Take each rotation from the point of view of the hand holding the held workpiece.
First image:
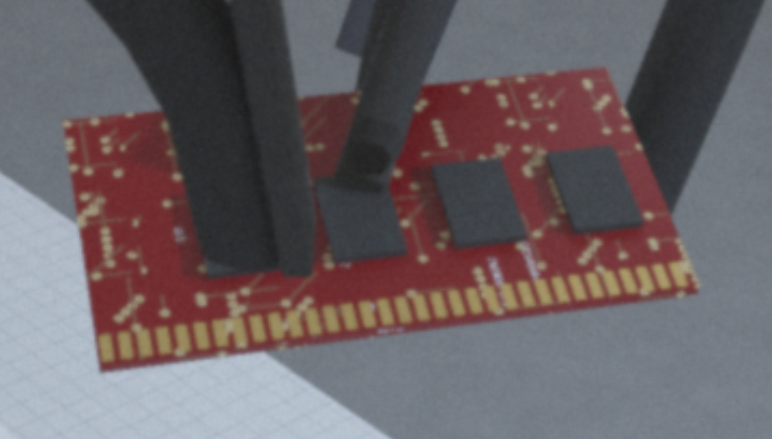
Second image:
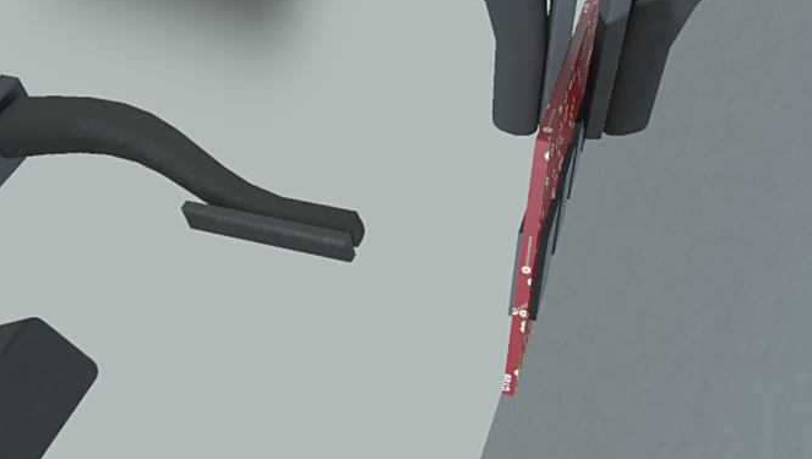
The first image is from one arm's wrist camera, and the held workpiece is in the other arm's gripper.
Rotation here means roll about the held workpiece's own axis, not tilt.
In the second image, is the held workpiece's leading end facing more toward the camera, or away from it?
away
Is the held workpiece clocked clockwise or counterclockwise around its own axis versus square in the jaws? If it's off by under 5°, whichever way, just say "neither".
clockwise
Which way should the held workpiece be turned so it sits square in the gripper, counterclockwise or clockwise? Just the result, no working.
counterclockwise
